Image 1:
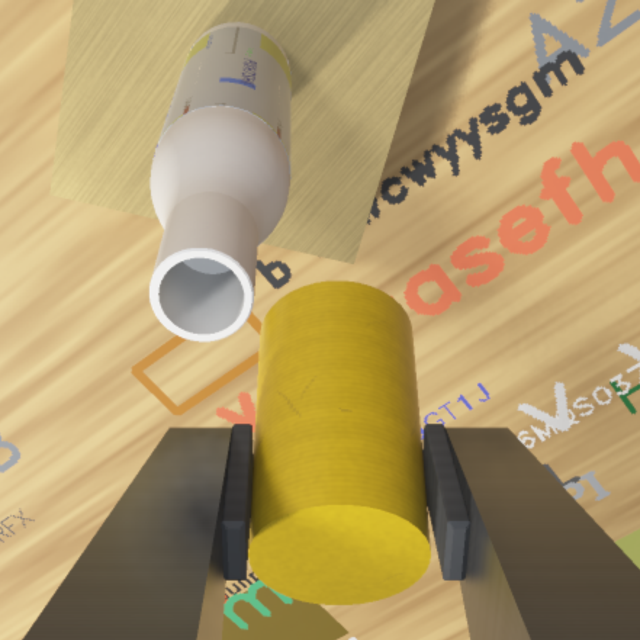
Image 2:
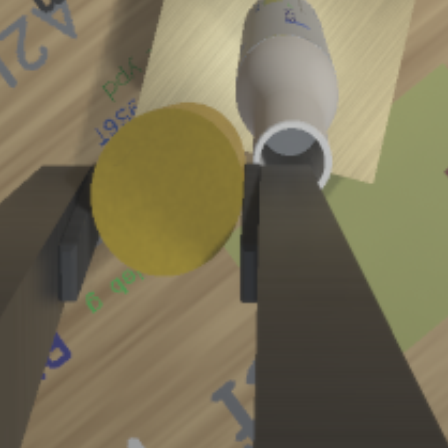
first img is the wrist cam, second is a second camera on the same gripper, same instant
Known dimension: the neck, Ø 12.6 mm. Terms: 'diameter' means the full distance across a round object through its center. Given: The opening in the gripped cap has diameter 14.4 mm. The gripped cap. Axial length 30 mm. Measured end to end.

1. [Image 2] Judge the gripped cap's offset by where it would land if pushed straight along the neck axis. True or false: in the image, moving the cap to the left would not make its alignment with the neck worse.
False
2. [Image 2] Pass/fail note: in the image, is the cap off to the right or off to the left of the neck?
Off to the left
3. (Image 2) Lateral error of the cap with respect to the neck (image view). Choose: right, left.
Left
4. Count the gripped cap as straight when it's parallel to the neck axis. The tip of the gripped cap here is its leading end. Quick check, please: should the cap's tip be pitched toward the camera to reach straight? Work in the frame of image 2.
Yes
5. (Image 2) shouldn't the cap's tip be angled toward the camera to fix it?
yes
